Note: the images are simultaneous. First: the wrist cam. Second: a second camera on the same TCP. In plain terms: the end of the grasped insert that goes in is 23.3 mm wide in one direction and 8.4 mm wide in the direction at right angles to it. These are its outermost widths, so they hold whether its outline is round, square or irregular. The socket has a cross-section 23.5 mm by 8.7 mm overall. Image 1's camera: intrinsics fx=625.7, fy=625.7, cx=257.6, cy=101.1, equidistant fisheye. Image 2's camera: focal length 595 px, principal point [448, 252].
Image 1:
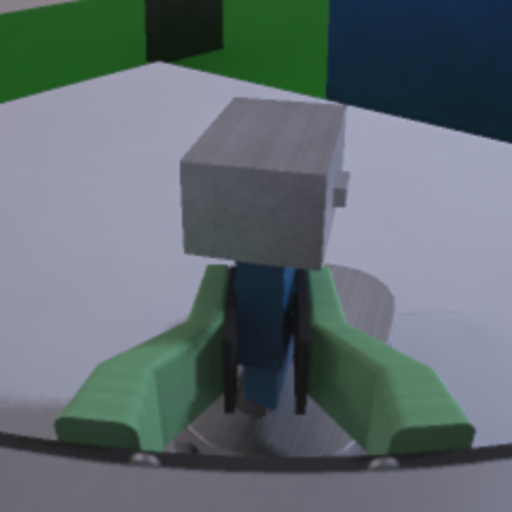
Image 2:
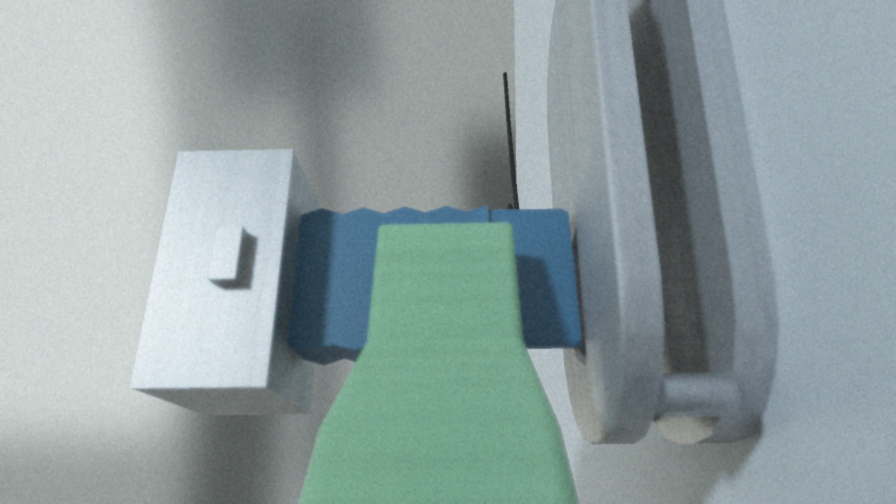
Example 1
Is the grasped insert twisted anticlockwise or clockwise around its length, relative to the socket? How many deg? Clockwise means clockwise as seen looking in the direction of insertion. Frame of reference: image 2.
anticlockwise, 6°
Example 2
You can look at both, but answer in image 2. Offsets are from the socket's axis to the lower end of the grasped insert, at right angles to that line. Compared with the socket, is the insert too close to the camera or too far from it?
Too close
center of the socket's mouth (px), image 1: [259, 380]
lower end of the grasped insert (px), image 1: [268, 376]
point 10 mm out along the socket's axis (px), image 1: [260, 348]
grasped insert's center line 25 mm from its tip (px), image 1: [270, 290]
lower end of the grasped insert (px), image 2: [570, 282]
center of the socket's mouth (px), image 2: [575, 291]
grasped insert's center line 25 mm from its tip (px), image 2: [415, 285]
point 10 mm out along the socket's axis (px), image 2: [513, 292]
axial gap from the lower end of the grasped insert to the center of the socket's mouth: 0.001 m
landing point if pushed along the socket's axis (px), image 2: [576, 282]
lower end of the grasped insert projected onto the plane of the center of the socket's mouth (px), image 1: [268, 379]
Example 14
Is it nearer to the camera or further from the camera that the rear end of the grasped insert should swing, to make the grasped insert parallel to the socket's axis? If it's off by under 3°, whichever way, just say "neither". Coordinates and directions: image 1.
neither
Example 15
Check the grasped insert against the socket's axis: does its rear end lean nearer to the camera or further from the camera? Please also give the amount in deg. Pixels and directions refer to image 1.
0°
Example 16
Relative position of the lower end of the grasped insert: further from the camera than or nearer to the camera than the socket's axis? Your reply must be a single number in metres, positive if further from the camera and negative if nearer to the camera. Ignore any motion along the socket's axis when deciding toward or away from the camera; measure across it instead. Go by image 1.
0.000
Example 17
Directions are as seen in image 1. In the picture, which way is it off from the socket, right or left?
right
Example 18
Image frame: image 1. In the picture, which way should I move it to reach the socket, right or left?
left
